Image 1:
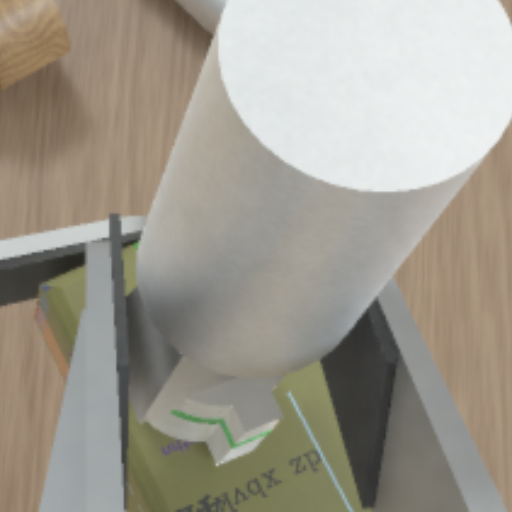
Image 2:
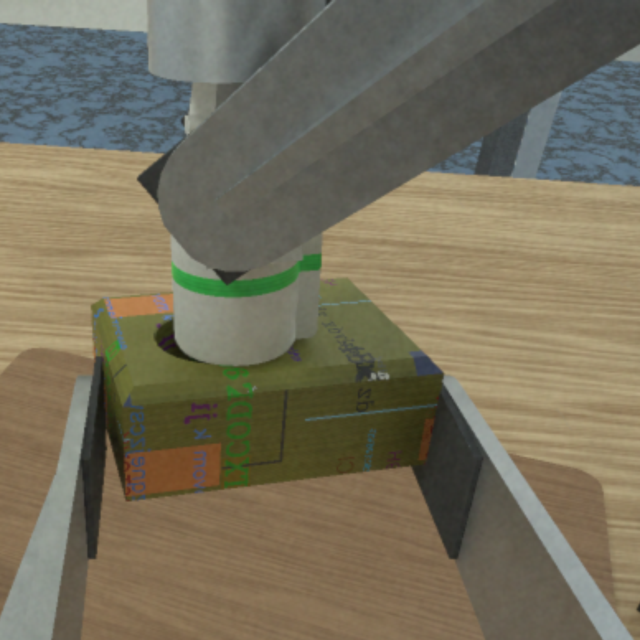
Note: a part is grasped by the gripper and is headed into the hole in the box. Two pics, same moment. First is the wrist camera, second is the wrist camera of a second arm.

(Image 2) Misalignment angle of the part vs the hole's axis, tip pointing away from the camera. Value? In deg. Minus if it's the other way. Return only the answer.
1
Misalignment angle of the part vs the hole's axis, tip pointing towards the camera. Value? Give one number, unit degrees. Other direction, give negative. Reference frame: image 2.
-1
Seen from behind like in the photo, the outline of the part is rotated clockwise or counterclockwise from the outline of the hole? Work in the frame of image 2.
clockwise
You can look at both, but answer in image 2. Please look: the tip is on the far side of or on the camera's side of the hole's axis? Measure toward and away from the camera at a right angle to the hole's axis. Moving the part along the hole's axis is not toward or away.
Camera's side
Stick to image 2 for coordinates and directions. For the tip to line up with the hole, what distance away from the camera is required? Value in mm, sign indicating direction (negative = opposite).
2
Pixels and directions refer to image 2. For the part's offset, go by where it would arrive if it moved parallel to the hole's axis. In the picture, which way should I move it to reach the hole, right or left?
left
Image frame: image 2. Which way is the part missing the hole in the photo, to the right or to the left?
It's missing it to the right.
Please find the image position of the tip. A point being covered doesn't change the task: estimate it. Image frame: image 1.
(194, 372)
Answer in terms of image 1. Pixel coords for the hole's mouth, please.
(203, 348)
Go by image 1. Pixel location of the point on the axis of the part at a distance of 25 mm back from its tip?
(225, 316)
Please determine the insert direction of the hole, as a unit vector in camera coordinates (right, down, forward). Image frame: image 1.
[-0.12, 0.32, 0.94]
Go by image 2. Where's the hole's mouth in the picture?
(215, 335)
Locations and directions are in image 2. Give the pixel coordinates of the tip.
(234, 338)
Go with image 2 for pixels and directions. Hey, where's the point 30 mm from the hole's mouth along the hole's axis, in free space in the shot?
(220, 150)
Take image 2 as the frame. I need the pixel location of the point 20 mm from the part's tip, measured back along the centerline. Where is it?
(235, 219)
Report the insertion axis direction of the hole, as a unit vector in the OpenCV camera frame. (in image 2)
[0.01, 0.86, 0.52]
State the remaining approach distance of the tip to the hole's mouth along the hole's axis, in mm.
1 mm
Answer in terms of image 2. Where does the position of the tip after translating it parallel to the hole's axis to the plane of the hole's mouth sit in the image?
(234, 341)
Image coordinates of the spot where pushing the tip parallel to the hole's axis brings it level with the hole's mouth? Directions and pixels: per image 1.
(193, 373)
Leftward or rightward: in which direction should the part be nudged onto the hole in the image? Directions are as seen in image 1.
Rightward
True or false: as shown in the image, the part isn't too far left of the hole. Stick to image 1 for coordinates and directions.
False
